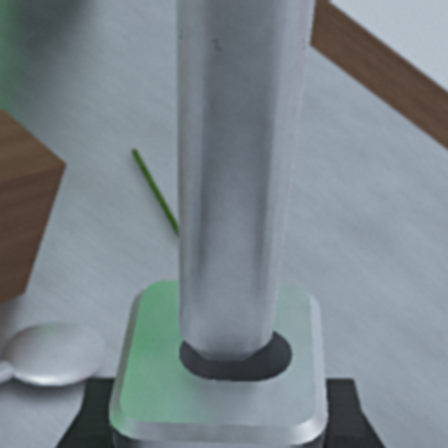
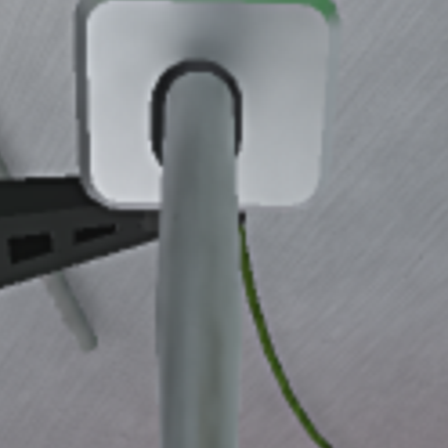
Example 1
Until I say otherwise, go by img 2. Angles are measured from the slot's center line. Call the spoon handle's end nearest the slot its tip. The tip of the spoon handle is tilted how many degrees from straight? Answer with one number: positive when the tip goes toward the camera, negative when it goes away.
+2.6°

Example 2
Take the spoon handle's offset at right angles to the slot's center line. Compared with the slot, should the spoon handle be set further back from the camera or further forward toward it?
Further back

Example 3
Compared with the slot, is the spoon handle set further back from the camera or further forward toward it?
Further forward
